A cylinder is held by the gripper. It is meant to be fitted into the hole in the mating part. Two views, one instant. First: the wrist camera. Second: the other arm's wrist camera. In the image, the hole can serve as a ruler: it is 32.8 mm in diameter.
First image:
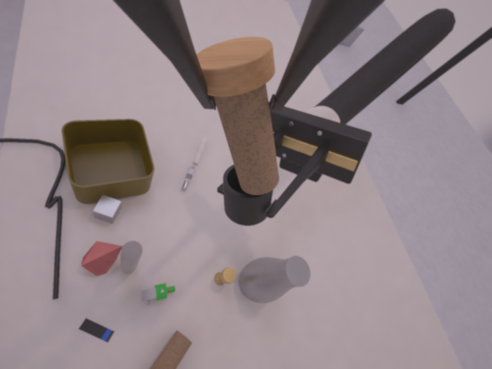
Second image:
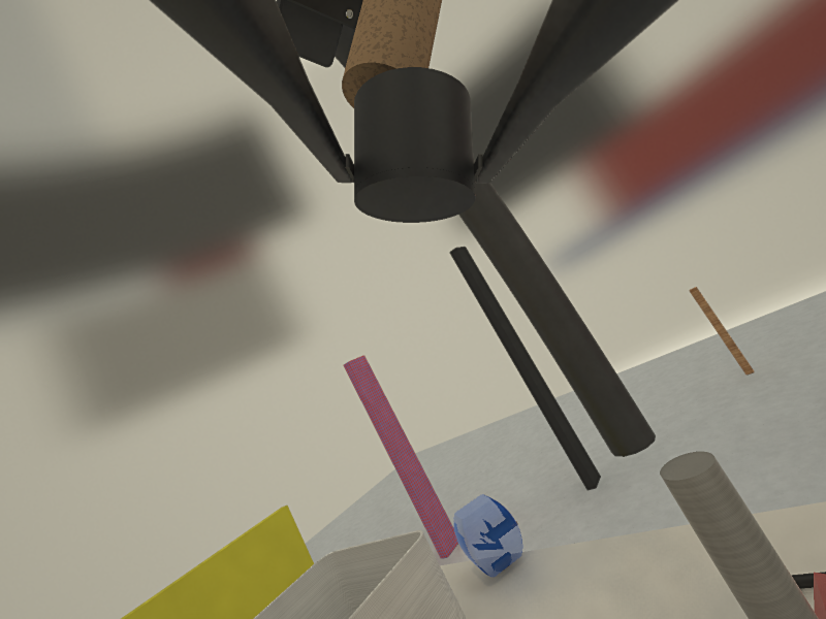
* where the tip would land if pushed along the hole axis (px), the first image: (258, 186)
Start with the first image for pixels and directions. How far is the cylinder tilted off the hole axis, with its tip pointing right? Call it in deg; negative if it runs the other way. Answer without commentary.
13
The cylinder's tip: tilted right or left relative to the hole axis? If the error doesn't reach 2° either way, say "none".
right
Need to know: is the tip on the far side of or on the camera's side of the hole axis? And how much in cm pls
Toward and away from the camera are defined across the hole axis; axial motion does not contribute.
0.76 cm to the camera's side
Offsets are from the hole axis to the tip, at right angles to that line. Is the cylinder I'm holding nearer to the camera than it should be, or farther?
It's nearer than it should be.
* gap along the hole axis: 0.68 cm
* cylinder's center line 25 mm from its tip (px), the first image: (253, 152)
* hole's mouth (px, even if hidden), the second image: (412, 107)
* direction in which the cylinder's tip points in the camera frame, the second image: [-0.17, 0.95, -0.27]
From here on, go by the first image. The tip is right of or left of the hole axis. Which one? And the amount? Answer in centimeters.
0.78 cm right
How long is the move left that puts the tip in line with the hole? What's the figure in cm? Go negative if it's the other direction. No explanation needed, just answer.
0.78
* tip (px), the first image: (259, 179)
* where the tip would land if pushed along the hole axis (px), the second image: (382, 113)
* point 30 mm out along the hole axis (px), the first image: (250, 146)
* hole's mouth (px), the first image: (248, 178)
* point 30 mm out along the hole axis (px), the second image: (410, 28)
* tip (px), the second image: (381, 95)
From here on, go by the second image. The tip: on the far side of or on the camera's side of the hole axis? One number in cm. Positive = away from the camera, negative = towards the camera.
0.34
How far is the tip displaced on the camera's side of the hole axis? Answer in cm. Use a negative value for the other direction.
-0.34
